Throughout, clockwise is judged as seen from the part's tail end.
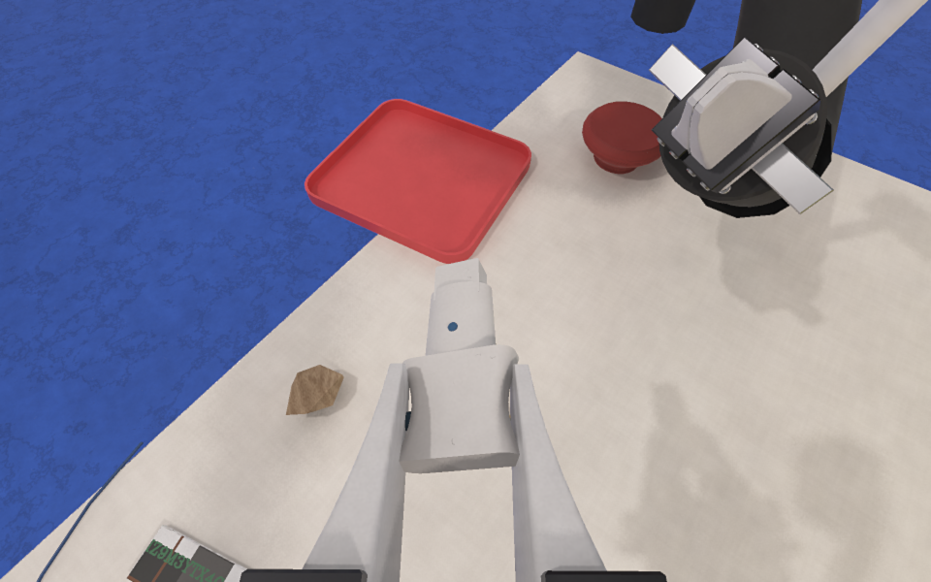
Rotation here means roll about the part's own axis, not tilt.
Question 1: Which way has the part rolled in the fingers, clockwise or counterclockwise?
Counterclockwise

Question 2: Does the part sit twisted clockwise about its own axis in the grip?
No

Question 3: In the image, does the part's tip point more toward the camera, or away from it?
Away
